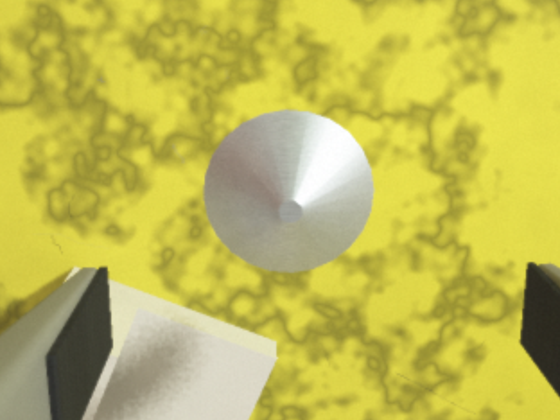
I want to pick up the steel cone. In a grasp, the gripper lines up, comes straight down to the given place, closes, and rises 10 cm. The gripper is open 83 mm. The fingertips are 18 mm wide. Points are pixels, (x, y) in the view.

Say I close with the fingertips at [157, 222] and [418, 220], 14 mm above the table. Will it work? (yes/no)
no
